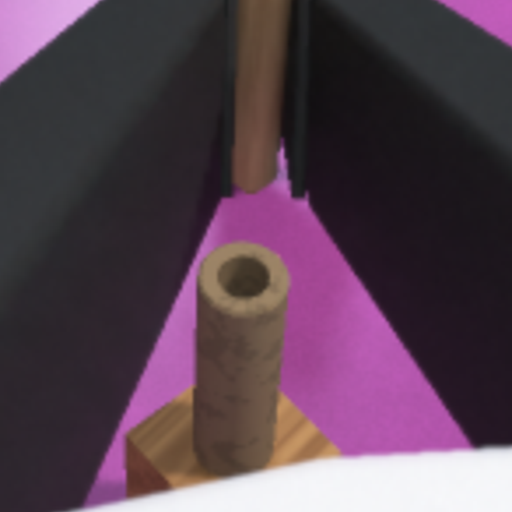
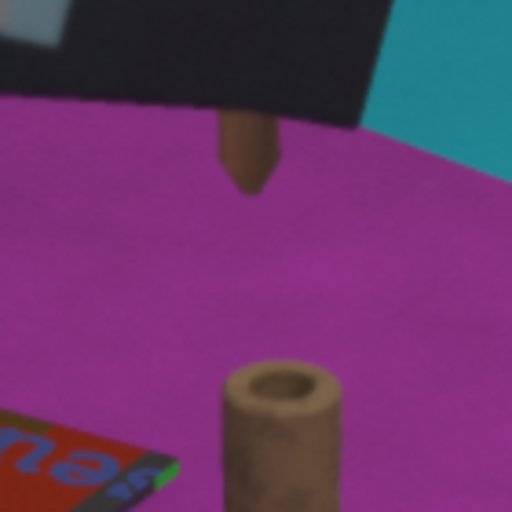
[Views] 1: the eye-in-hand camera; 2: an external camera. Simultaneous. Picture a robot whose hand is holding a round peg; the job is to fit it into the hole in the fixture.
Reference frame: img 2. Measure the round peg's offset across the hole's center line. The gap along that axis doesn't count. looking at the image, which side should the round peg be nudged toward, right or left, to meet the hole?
right
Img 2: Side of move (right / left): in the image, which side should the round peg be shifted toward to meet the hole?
Right
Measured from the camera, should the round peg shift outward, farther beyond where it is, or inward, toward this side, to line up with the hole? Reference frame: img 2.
Outward
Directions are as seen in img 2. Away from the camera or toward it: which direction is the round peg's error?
Toward the camera.
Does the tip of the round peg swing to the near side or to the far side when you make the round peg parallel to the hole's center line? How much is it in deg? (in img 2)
2° to the near side
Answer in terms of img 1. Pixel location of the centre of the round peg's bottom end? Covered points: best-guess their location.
(251, 188)
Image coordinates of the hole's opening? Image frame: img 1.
(243, 276)
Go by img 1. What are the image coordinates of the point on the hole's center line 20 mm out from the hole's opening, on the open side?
(250, 154)
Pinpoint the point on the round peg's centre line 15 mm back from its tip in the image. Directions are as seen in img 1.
(257, 87)
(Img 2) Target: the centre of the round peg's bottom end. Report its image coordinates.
(250, 191)
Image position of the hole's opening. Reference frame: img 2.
(281, 384)
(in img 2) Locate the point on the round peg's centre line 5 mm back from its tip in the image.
(248, 136)
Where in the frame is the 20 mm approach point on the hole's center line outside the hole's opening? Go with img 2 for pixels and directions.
(281, 170)
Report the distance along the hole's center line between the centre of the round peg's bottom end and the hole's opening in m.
0.0196 m
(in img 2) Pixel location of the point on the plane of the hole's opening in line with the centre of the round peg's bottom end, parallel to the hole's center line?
(251, 402)
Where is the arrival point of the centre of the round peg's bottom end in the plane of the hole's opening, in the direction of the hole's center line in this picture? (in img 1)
(243, 306)
